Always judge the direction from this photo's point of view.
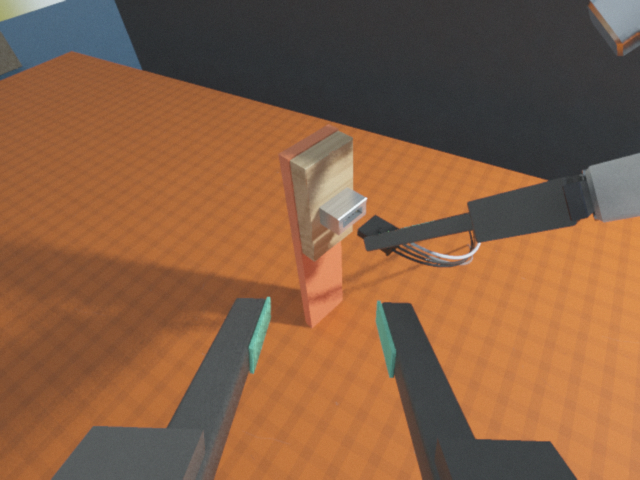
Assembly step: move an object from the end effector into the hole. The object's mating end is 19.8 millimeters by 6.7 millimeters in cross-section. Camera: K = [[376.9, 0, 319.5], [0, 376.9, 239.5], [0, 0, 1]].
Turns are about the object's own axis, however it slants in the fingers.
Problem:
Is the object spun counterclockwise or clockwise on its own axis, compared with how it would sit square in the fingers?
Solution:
Counterclockwise

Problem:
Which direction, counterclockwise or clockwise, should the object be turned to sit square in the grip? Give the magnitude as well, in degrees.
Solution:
Clockwise, 29 degrees
